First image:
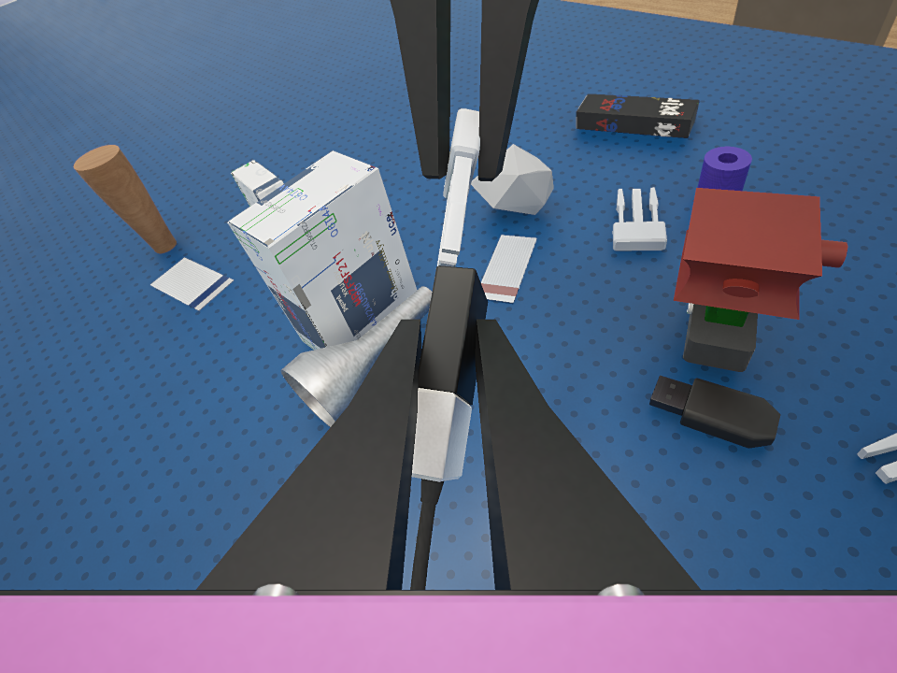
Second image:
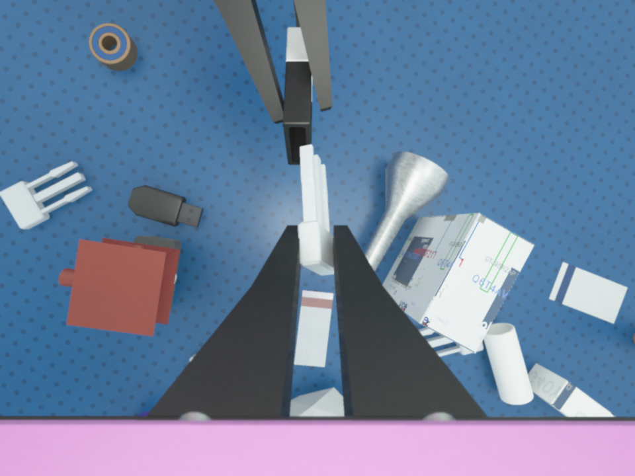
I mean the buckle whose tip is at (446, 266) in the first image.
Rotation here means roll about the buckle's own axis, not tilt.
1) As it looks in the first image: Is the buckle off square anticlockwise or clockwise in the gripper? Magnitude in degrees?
17 deg clockwise

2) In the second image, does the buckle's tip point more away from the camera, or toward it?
Away
